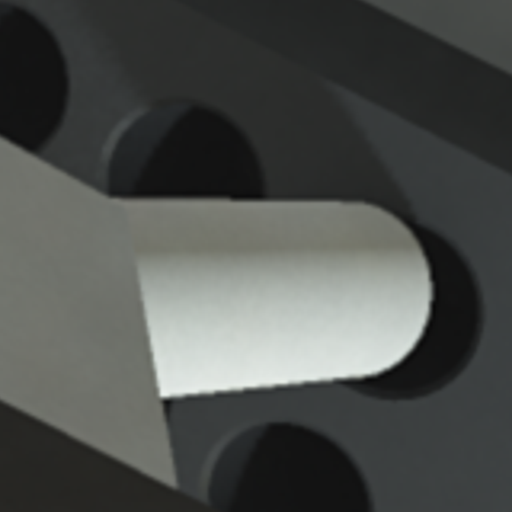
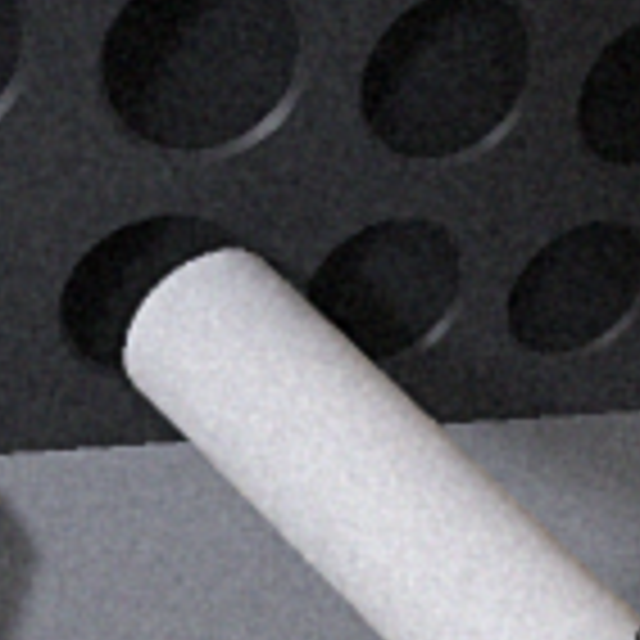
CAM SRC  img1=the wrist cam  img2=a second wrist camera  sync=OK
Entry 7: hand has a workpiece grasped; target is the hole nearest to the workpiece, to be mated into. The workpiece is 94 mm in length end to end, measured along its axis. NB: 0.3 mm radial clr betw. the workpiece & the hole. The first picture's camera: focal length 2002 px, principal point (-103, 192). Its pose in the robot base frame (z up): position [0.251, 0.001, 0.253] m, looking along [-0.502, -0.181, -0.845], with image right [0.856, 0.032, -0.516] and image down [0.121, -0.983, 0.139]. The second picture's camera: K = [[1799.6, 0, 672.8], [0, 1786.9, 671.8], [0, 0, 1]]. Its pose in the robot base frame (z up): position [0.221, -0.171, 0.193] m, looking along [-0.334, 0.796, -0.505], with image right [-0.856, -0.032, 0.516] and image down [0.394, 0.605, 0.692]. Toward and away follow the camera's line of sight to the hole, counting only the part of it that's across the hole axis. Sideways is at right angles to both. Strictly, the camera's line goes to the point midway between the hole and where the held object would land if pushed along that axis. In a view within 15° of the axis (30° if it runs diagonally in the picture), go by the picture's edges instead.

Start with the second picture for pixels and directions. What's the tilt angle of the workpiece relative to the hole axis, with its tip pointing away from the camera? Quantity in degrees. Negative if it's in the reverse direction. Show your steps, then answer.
If it were straight, the workpiece would be seen about 42° from end-on
It's seen about 53° from end-on
Its rear end leans 53 - 42 = 11° farther from the camera, so its tip points closer to the camera
Answer: -11
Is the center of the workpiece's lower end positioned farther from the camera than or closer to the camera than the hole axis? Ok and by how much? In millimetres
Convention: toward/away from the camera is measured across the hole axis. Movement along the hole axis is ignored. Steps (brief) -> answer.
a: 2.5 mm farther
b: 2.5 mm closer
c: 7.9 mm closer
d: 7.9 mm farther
The second picture: tip at (196, 319), hole at (158, 301)
The first picture: tip at (356, 288), hole at (387, 306)
Let g be the gap along the axis, d the offset away from the second picture's camera, and s the offset to the right in the second picture
s ≈ 2.2 mm
In the second picture it looks 3.4 mm out along the axis: 0.66 g + 0.75 d - 0.01 s = 3.4
In the first picture it looks -3.2 mm across the axis (down is positive): -0.91 d - 0.41 s = -3.2
Solving: g = 2.3 mm, d = 2.5 mm
Answer: a
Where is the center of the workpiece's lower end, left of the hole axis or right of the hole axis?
Right
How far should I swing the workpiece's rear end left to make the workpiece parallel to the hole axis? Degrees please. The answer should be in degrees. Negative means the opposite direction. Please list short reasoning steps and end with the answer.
Tip at (196, 319)
30 mm back along its center line: (382, 502)
If it were straight, that would be at (318, 508)
The difference has a component of 57.9 px right
At about 10.55 px/mm, that's 57.9 / 10.55 = 5.5 mm
Its rear end leans asin(5.5 / 30) = 11° that way, so its tip points left
Answer: 11
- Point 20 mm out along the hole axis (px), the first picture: (324, 344)
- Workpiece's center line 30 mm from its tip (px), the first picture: (193, 296)
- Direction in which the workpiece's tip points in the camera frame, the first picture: [0.68, 0.01, 0.73]
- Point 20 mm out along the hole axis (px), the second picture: (236, 423)
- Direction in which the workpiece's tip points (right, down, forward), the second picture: [-0.68, -0.66, 0.32]
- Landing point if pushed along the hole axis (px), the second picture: (188, 306)
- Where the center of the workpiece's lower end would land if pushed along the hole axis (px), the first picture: (363, 284)
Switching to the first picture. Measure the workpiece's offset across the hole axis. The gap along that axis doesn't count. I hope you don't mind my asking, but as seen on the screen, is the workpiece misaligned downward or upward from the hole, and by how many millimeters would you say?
Upward, 3.2 mm
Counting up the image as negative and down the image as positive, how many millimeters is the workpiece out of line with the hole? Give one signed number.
-3.2 mm
